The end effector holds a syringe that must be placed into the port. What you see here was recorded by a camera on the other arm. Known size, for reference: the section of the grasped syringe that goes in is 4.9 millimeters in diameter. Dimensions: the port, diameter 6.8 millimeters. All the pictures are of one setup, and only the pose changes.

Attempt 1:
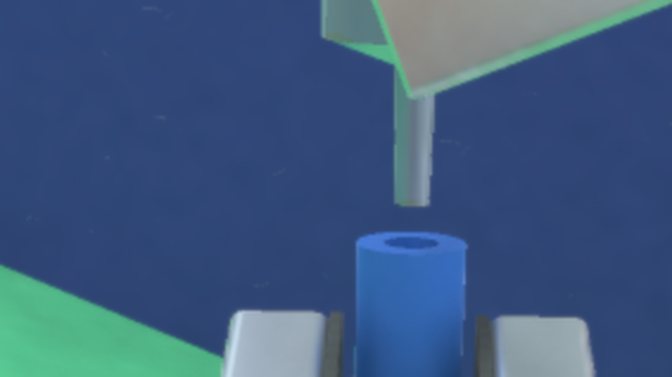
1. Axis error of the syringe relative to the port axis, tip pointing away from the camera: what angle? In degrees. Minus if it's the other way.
0

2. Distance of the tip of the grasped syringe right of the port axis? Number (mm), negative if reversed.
0.0

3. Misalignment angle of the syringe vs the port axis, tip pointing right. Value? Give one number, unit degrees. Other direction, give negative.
0
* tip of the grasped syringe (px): (412, 203)
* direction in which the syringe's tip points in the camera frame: [-0.02, 0.94, 0.35]

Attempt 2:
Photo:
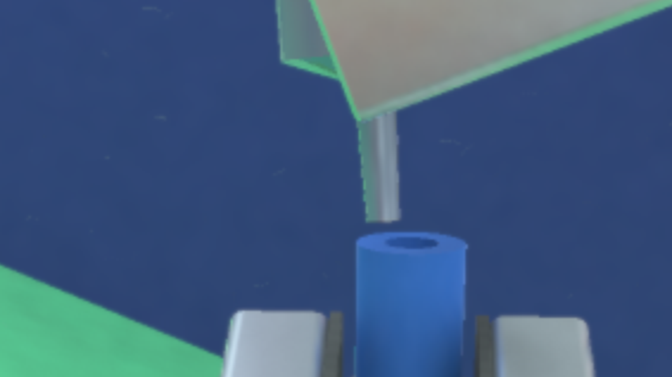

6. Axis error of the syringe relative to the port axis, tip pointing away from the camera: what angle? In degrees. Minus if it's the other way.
-8

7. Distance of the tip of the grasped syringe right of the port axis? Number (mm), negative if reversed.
-3.4

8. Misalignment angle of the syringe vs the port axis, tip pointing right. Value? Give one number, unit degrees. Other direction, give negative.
5
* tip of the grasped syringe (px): (383, 220)
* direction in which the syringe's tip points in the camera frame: [0.06, 0.97, 0.22]

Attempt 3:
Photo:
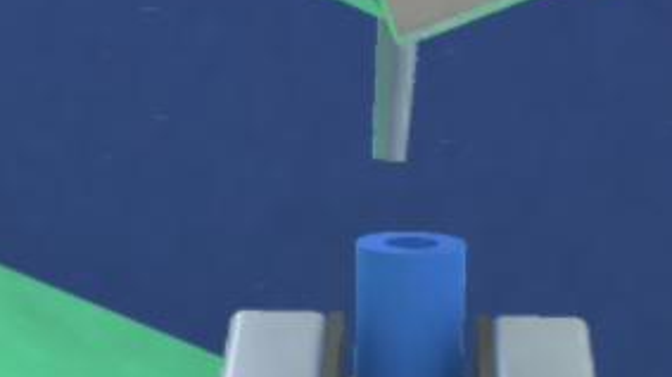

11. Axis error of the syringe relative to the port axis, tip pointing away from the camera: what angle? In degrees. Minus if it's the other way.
0

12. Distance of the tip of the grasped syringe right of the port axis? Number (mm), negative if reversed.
-2.9

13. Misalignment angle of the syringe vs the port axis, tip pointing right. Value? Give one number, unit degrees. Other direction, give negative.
-3
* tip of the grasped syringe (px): (389, 158)
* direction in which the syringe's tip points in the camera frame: [-0.08, 0.94, 0.34]

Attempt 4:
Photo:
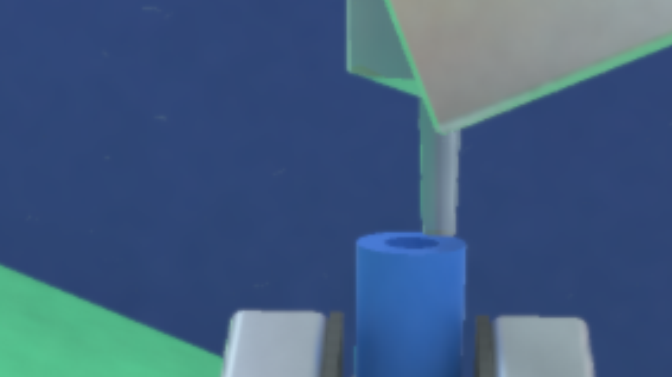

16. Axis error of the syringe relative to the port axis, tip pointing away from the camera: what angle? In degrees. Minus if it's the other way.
0

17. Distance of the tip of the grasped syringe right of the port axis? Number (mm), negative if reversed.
3.3

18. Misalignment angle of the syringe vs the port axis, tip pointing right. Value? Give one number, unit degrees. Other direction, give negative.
1
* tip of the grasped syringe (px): (438, 233)
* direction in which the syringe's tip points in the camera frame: [0.00, 0.94, 0.35]

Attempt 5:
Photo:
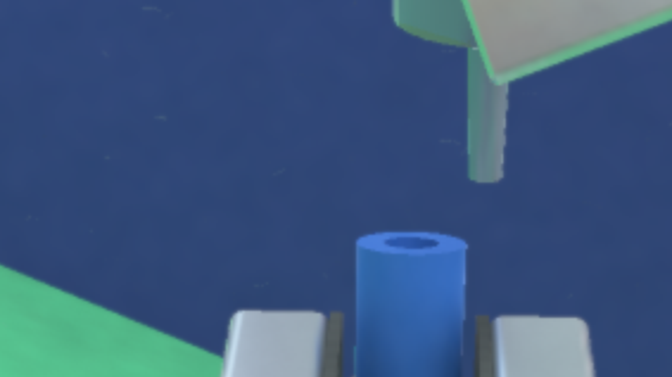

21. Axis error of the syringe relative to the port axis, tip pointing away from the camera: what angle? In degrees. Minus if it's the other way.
14

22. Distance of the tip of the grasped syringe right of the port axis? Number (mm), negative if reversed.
8.6

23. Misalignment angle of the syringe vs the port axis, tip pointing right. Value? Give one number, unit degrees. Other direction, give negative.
1
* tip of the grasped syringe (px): (485, 176)
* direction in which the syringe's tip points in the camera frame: [0.00, 0.83, 0.56]

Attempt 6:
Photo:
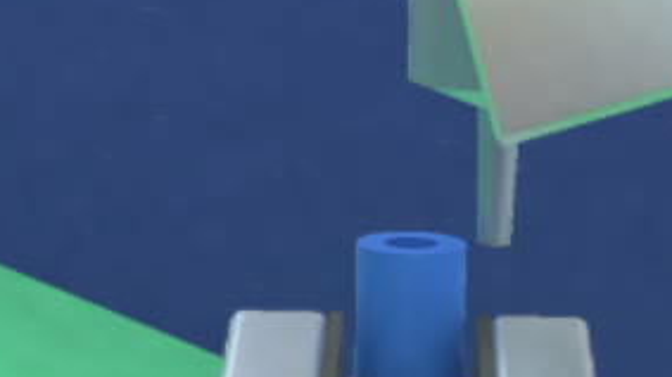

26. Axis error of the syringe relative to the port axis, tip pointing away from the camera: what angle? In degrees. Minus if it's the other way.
1

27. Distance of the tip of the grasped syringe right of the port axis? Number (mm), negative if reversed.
9.9

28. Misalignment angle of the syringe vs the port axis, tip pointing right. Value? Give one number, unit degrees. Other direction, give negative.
0
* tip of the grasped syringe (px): (493, 242)
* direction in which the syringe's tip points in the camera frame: [-0.03, 0.93, 0.36]

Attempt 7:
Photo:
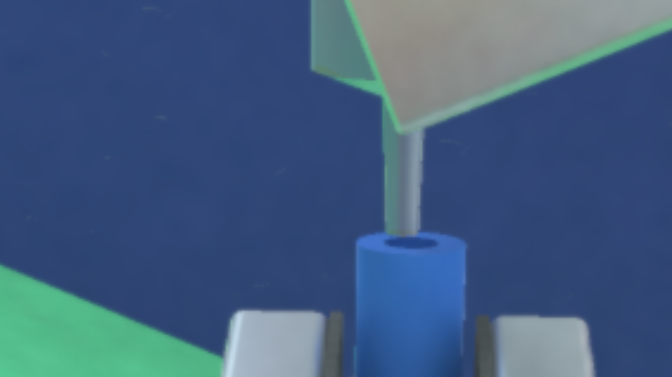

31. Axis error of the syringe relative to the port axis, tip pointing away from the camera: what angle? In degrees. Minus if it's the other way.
1

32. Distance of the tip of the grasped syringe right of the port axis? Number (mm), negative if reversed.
-1.2

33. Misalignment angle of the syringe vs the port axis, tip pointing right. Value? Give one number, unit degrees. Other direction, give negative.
0
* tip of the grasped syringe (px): (401, 233)
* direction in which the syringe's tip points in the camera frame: [-0.02, 0.93, 0.36]
